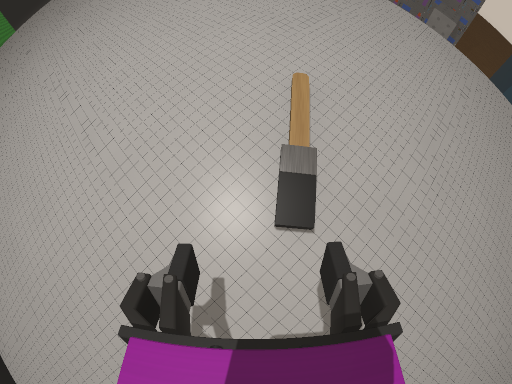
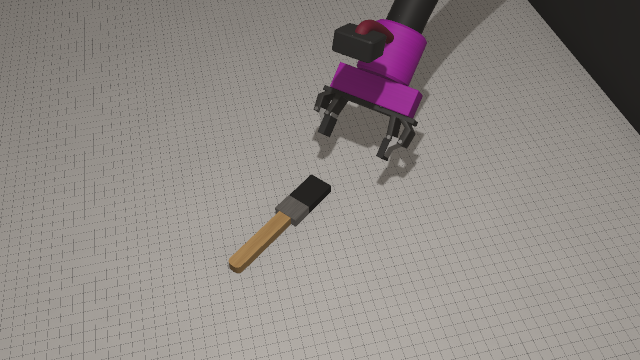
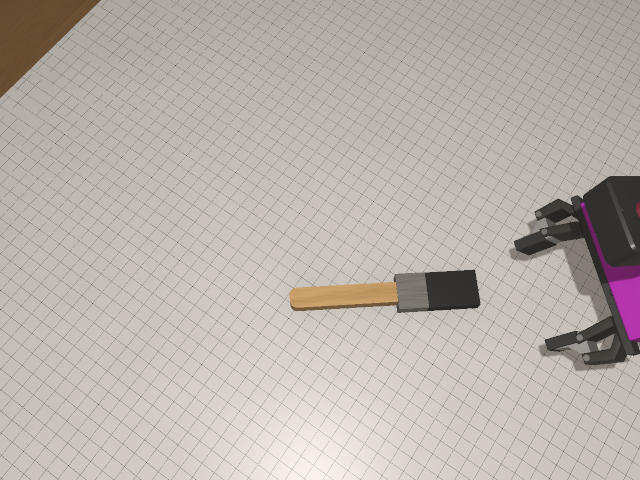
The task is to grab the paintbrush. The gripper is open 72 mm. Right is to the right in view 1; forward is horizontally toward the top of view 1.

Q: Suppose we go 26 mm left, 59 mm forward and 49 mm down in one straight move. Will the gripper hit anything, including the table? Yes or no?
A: Yes
